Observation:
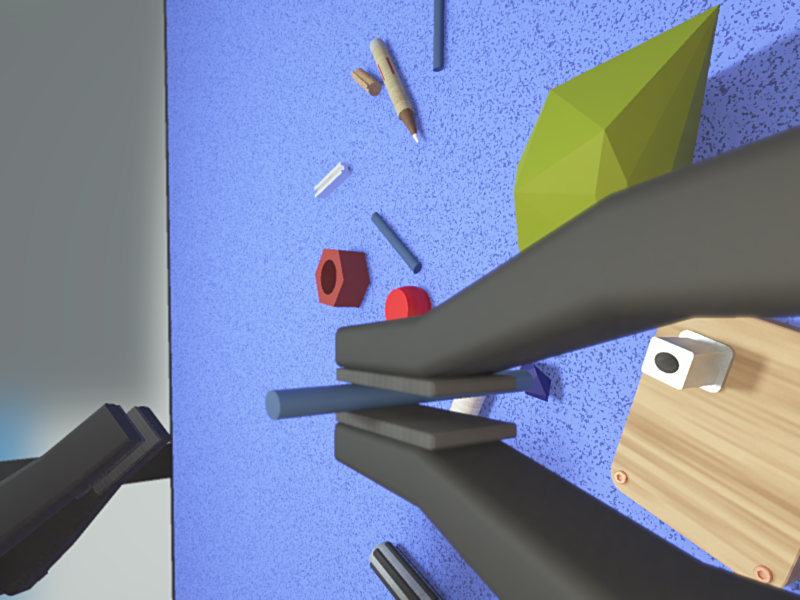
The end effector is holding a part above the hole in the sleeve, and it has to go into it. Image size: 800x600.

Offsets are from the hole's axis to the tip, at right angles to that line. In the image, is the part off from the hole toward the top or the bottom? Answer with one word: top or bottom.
bottom

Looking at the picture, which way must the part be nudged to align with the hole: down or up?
Up

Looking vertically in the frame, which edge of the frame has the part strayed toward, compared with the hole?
The bottom edge

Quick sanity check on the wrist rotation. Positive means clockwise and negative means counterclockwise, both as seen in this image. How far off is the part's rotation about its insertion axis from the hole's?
-20.6°
